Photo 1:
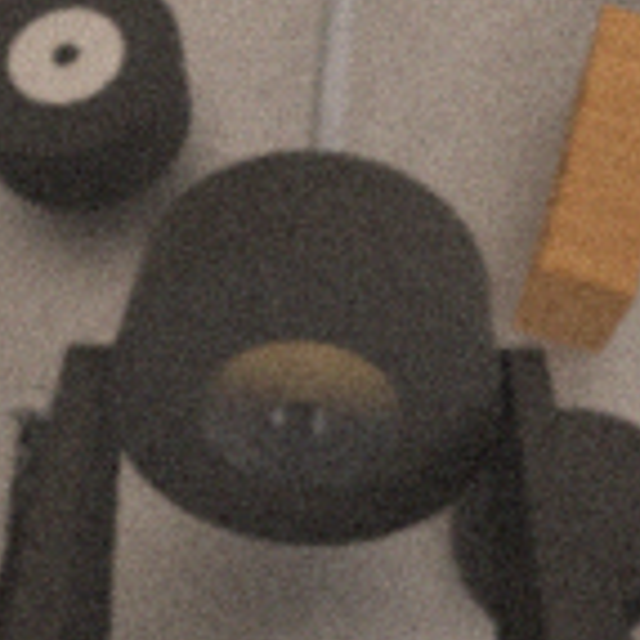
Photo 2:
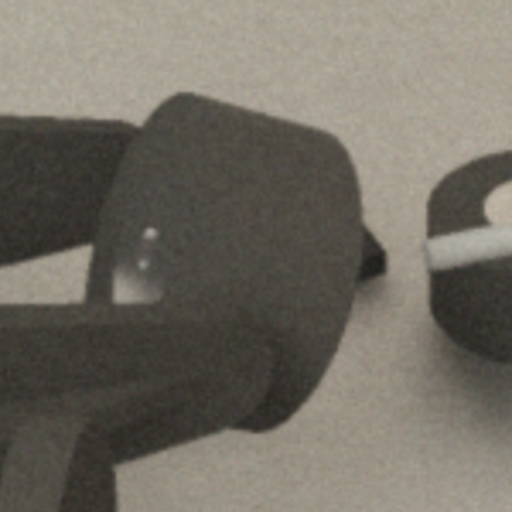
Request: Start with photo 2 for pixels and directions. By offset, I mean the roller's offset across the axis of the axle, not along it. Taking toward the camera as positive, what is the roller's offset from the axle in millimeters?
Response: 1.1 mm
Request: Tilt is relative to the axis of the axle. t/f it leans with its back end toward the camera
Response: true
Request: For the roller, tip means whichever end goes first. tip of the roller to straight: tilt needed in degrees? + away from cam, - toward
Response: -18°
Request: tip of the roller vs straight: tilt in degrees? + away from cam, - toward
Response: +18°
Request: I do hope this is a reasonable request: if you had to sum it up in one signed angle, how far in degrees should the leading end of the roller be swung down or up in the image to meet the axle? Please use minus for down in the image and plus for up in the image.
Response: +22°
